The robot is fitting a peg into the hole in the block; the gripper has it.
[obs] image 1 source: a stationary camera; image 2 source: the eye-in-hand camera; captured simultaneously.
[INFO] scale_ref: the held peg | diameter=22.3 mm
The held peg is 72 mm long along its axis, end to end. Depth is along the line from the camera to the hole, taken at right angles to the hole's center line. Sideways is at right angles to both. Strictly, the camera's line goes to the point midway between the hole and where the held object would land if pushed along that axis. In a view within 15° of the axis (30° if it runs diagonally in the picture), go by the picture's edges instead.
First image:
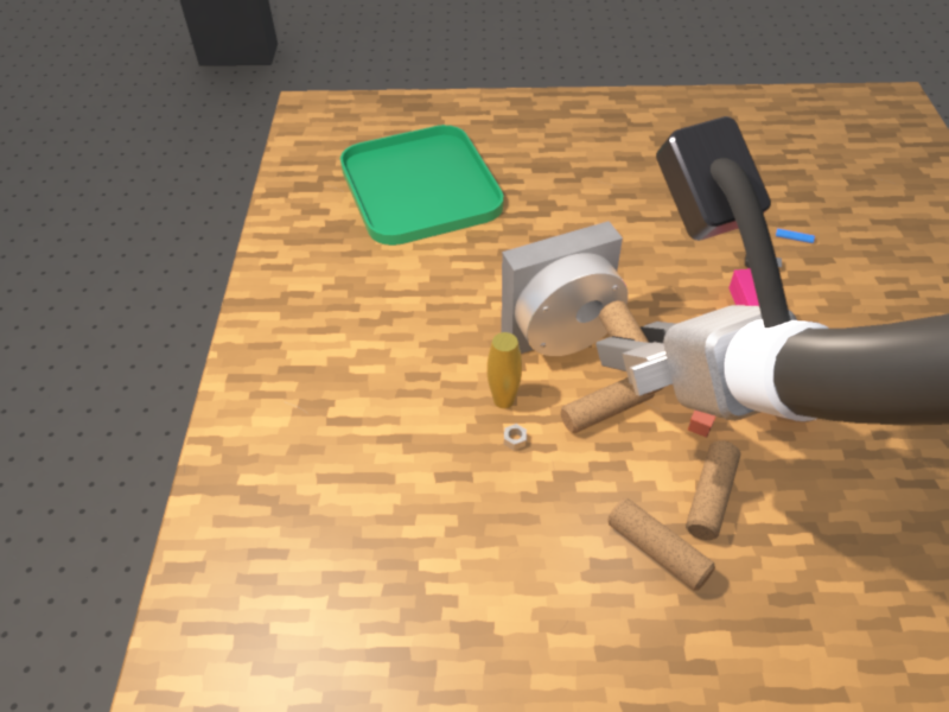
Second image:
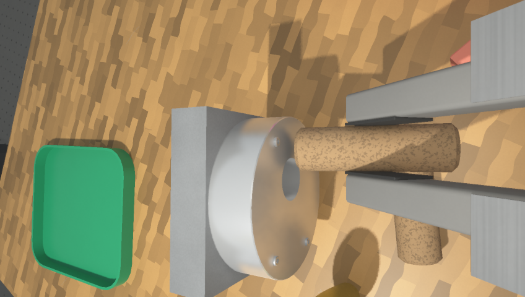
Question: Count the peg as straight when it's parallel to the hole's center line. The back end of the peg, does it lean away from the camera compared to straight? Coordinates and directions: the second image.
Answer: Yes

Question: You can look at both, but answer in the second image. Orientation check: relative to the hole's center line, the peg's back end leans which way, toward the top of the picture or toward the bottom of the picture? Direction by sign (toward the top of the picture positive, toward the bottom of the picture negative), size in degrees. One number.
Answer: 1

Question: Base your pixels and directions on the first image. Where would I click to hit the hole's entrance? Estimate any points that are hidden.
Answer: (589, 311)

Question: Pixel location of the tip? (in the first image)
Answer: (610, 308)

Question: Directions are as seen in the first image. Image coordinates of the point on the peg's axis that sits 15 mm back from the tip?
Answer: (620, 324)

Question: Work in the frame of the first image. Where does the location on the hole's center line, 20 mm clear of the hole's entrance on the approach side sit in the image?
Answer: (602, 329)

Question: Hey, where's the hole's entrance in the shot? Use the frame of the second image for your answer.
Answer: (291, 179)

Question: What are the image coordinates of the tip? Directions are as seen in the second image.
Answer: (298, 149)

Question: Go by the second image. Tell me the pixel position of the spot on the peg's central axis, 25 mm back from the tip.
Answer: (347, 148)

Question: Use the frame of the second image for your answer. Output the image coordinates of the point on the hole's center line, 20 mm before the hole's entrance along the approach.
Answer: (328, 181)

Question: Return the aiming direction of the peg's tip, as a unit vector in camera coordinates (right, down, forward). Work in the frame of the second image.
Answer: [-0.95, 0.01, 0.32]

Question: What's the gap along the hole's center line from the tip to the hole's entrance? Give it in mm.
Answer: 4.2 mm

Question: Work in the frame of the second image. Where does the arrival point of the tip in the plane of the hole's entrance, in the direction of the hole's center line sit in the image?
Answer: (290, 149)

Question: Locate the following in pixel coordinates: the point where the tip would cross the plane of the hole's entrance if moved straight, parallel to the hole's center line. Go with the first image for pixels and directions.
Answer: (608, 305)

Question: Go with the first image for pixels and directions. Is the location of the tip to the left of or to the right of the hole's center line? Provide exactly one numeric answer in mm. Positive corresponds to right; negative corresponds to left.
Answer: 14.3

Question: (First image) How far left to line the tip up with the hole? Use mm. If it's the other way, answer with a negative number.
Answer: 14.3
